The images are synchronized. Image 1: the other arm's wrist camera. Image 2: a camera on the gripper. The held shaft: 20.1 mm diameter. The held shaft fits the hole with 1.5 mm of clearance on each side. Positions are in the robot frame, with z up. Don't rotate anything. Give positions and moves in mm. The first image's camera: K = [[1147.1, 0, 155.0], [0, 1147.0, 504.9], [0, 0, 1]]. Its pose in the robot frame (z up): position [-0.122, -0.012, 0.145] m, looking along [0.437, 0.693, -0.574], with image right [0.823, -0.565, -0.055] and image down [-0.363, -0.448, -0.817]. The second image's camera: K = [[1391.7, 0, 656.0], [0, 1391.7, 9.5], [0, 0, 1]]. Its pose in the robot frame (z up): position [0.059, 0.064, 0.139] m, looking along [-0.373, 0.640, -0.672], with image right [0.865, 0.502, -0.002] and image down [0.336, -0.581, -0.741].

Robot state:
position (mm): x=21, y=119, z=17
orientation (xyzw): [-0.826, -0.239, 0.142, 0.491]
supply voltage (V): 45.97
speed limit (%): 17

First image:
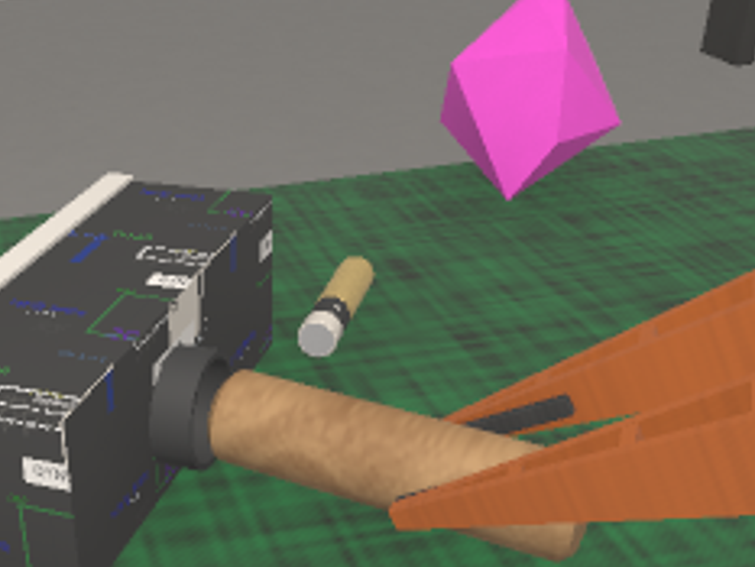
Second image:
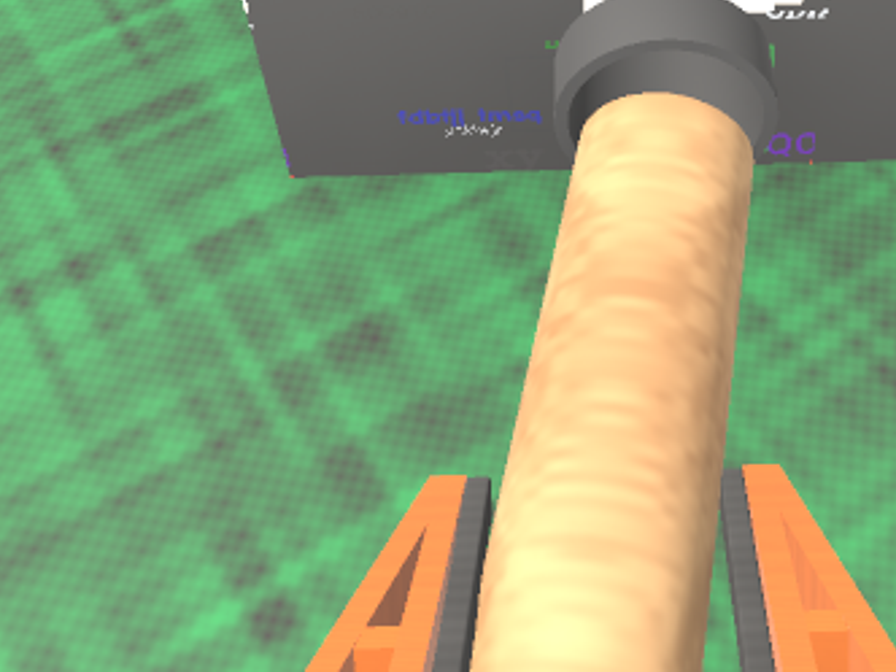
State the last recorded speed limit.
17%
